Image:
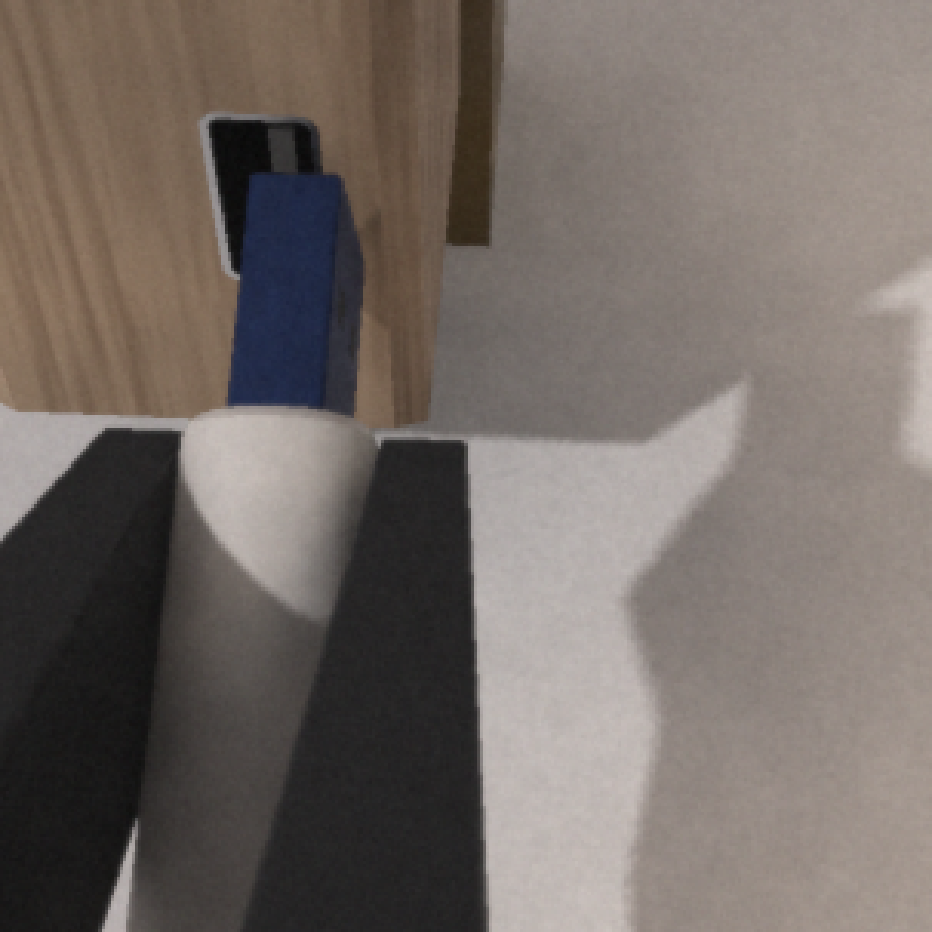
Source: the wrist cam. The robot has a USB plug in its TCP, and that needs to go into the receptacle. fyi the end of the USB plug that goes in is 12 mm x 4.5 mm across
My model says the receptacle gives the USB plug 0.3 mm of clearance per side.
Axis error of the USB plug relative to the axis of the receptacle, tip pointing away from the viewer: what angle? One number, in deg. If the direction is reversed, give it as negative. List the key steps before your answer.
If it were straight, the USB plug would be seen about 50° from end-on
It's seen about 68° from end-on
Its back end leans 68 - 50 = 18° away from the viewer, so its tip points toward the viewer
Final answer: -18
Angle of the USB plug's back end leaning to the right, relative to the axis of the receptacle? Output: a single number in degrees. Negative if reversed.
4
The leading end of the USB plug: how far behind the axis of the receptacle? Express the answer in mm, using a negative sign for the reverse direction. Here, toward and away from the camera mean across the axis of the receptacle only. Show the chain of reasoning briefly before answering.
Tip at (311, 219), receptacle at (268, 202)
Gap along the axis ≈ 2.9 mm
Pushed straight in, it lands at (318, 177)
Its miss has a component of 32.4 px toward the viewer
Scale that way ≈ 12.36 px/mm
Offset = 32.4 / 12.36 = 2.6 mm
Final answer: -2.6
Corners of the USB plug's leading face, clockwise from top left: (249, 170), (342, 172), (366, 263), (283, 261)
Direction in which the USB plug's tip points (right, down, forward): [0.02, -0.91, 0.41]
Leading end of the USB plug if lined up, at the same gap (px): (260, 243)
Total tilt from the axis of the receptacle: 18 degrees
